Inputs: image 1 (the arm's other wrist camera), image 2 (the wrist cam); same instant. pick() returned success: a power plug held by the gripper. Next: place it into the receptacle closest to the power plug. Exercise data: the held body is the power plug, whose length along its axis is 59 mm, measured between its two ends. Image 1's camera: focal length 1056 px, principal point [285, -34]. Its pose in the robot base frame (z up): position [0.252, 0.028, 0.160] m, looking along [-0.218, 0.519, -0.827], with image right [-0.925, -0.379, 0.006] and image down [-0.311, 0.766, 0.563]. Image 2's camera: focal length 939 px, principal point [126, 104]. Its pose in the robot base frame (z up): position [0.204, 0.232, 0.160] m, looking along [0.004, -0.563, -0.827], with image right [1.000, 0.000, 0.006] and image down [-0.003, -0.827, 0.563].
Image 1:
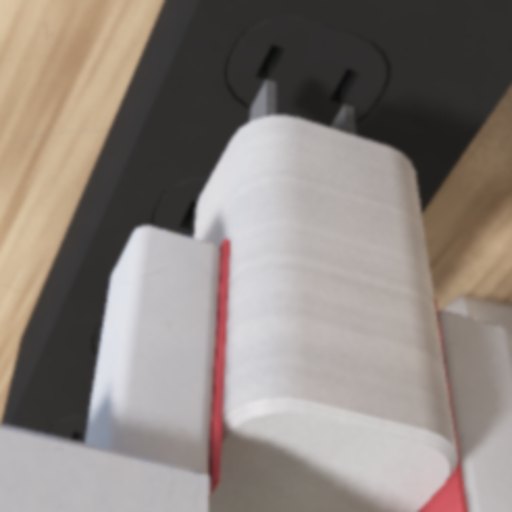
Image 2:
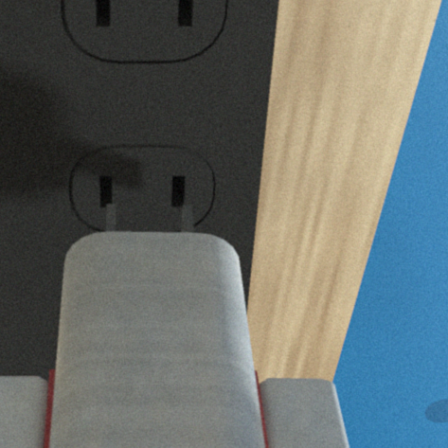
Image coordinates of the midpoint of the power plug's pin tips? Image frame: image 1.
[301, 106]
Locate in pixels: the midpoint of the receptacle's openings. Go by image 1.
[307, 74]
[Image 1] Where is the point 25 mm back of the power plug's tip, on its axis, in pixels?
[306, 235]
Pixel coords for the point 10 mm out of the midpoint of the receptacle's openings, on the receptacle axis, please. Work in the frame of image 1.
[309, 118]
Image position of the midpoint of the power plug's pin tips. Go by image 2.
[148, 217]
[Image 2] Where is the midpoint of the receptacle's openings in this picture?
[142, 191]
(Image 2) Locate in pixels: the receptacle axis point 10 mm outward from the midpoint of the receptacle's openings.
[143, 230]
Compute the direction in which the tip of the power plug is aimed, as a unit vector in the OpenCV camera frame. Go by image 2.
[0.00, -0.56, 0.83]
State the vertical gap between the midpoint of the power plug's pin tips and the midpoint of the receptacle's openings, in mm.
7.3
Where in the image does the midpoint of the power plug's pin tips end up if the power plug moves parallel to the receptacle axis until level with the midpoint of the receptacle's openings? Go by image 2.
[147, 189]
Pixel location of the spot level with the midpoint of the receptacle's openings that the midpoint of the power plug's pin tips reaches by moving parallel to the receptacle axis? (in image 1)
[300, 74]
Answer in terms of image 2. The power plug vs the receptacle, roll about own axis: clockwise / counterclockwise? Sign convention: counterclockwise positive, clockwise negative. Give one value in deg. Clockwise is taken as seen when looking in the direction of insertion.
-1
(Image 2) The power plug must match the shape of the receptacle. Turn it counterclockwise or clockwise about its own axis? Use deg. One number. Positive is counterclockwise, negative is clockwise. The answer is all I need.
+1
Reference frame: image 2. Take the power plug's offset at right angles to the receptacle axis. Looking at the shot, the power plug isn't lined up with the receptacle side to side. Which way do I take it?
Left
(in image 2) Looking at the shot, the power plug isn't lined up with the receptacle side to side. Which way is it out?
Right
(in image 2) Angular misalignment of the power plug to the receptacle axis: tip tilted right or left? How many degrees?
0°
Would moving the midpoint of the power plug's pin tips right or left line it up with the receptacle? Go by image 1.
Right
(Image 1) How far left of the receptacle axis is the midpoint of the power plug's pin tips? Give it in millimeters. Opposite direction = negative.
+1.0
